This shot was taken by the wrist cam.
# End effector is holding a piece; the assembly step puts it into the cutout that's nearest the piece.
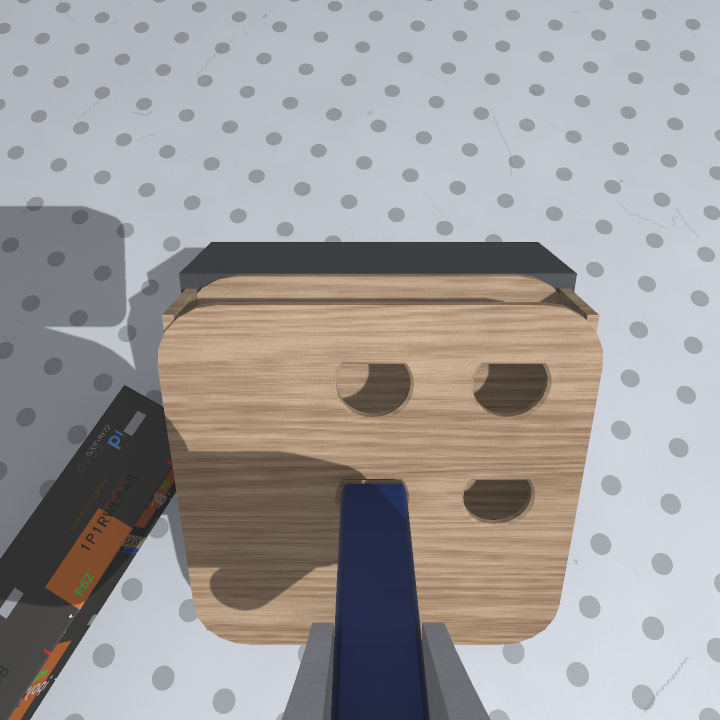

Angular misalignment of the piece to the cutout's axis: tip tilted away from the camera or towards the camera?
Towards
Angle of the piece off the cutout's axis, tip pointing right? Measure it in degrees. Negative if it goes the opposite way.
0
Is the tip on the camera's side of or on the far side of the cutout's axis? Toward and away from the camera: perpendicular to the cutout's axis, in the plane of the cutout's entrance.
Camera's side
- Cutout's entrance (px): [372, 498]
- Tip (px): [373, 498]
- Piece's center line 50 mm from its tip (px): [378, 666]
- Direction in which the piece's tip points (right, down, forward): [0.00, -0.47, 0.88]
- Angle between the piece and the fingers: 28 degrees
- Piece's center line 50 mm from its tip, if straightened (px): [379, 654]
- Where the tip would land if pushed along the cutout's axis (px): [373, 491]
